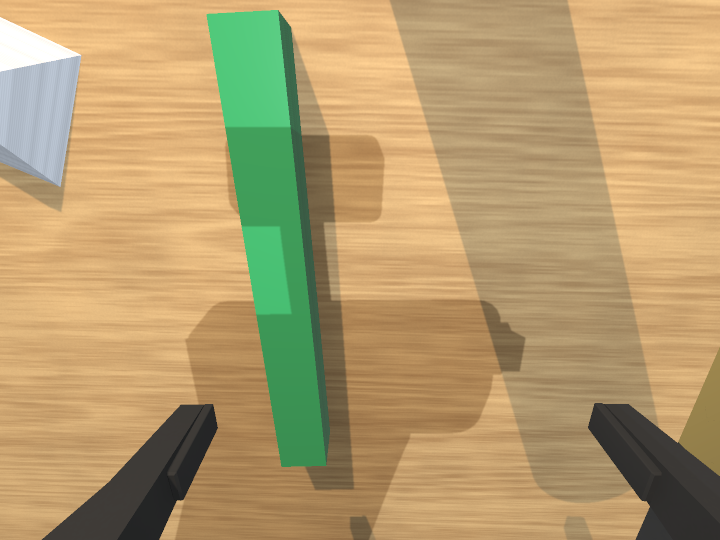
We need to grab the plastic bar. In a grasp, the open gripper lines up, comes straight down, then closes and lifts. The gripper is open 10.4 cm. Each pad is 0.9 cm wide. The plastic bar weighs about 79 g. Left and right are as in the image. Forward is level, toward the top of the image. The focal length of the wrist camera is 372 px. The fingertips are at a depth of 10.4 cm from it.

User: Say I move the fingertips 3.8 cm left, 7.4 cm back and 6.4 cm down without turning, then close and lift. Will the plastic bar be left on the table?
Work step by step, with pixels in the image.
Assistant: Open fingertips: (208, 437) and (410, 437)
Their height above the table: 0.8 cm
Way in: clear.
The fingers overlap it by 1.4 cm from their tips.
Width at the pads: 2.1 cm
Once gripped, the pads press on it head-on.
Weight: about 79 g
Center of mass: (285, 281), 9.0 cm horizontally from the middle of where it's gripped
The pads can hold that.
Answer: No

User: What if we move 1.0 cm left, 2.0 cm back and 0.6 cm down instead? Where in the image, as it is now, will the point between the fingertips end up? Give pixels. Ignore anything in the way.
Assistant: (366, 451)

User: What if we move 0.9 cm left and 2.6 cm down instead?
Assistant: (369, 360)
